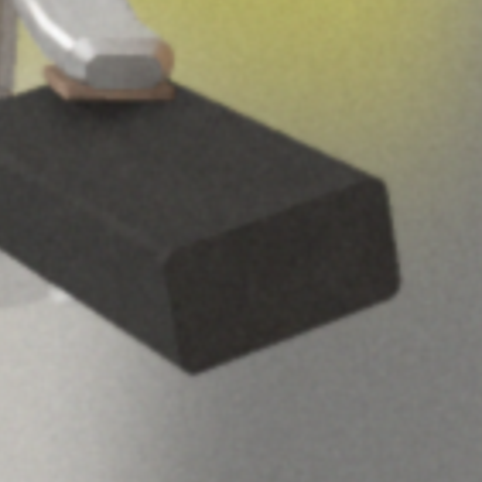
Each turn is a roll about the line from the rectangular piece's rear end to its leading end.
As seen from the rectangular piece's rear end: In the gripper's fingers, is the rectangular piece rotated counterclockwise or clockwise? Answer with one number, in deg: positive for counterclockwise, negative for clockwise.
-15
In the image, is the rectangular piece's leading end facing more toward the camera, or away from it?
toward
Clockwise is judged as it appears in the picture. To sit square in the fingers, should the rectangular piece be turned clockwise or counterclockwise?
clockwise
